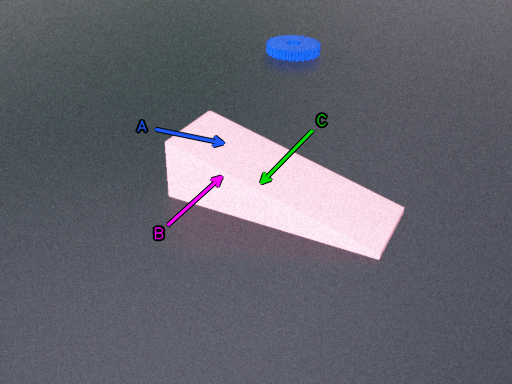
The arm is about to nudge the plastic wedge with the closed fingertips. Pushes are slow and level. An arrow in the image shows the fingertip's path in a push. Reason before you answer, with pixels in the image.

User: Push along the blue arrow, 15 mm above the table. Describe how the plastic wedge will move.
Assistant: Center of mass: (258, 179)
Path: (156, 129) to (222, 143)
Looking along the push, its line passes 16 mm left of the center of mass.
Pushing on the left turns it clockwise.
Answer: It slides, and turns clockwise by about 10° (seen from above).
